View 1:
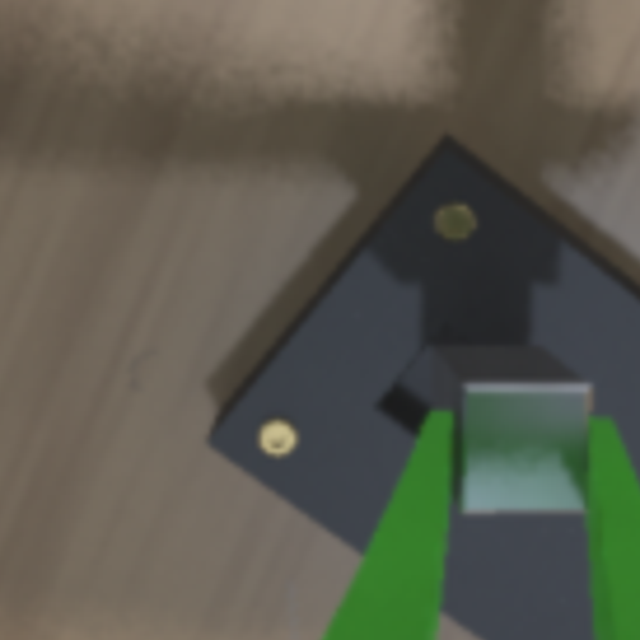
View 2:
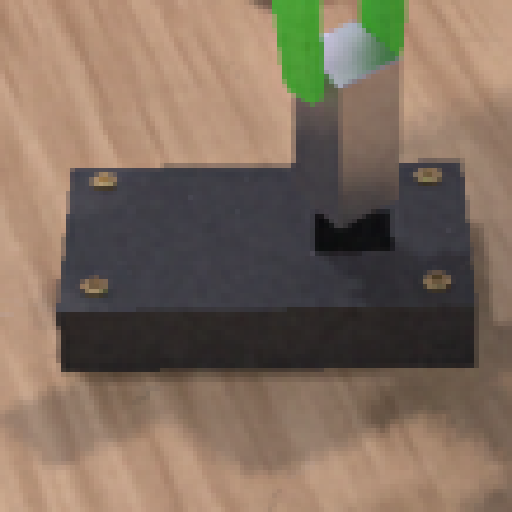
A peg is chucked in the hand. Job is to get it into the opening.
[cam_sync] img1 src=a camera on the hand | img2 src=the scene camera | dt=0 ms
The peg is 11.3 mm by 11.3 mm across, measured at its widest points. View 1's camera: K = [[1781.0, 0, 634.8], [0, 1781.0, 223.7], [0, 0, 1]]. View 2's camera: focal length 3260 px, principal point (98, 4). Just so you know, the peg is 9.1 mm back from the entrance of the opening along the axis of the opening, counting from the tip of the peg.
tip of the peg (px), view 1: (485, 399)
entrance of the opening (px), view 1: (452, 397)
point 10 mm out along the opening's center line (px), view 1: (452, 428)
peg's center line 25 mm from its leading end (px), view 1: (521, 443)
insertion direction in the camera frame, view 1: [-0.10, -0.22, 0.97]
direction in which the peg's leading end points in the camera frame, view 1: [-0.21, -0.06, 0.98]
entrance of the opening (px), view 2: (352, 231)
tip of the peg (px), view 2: (346, 195)
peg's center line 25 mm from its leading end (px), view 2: (346, 68)
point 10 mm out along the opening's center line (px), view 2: (351, 175)
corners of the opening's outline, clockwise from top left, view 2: (314, 212), (389, 210), (391, 250), (315, 252)
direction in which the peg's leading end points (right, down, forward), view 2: [0.04, 0.78, 0.63]
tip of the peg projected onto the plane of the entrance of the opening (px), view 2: (347, 246)
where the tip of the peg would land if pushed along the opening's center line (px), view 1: (483, 373)

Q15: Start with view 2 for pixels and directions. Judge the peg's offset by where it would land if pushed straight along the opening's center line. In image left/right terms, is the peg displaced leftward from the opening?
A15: Yes

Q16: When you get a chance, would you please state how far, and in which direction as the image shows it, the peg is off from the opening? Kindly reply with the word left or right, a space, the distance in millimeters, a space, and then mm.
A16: left 0.9 mm

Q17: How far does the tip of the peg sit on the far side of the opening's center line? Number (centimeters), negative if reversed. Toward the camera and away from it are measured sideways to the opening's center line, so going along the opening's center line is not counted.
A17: -0.43

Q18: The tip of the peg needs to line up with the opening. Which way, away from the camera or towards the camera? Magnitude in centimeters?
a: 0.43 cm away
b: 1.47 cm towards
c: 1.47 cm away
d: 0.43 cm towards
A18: a

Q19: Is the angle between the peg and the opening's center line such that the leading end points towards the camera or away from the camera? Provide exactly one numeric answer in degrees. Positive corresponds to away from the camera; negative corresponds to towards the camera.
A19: 11

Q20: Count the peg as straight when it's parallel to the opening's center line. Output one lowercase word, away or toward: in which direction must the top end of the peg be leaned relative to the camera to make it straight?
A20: away
